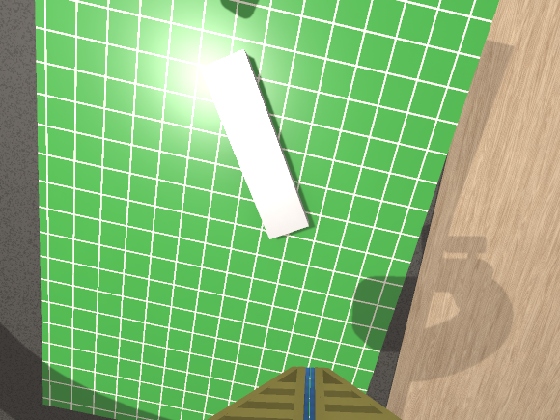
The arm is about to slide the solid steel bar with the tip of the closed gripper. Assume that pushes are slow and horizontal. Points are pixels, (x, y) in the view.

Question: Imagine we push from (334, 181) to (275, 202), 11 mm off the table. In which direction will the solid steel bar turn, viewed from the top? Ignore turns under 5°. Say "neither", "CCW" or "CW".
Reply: CW

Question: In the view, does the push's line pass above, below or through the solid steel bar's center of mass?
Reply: Below it

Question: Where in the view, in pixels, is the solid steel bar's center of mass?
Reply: (259, 151)
